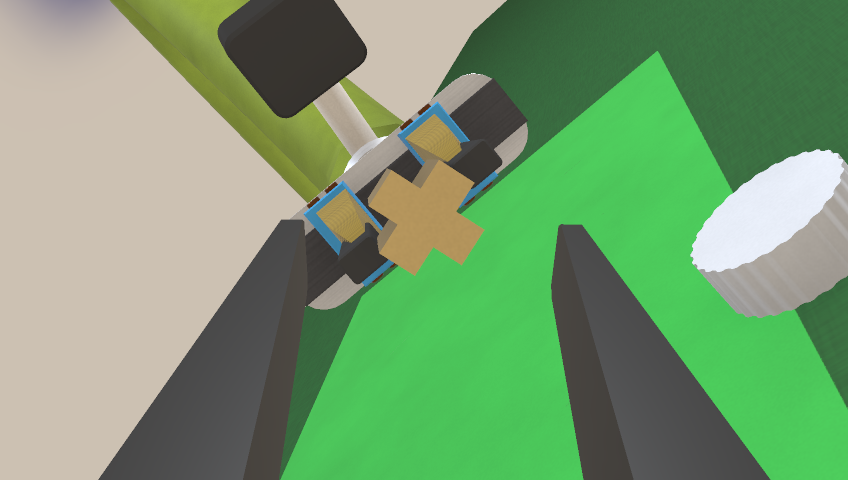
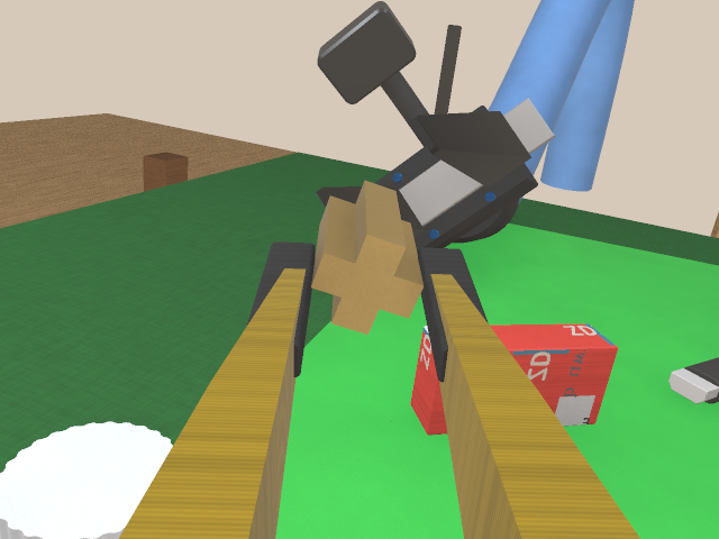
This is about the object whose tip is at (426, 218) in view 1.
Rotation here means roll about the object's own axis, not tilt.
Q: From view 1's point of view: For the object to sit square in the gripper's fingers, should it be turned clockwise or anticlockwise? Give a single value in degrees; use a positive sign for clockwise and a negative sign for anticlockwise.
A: +17

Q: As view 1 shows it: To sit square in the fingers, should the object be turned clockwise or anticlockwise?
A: clockwise

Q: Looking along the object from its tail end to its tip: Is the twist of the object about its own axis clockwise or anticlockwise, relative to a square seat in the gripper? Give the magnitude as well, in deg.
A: clockwise, 17°
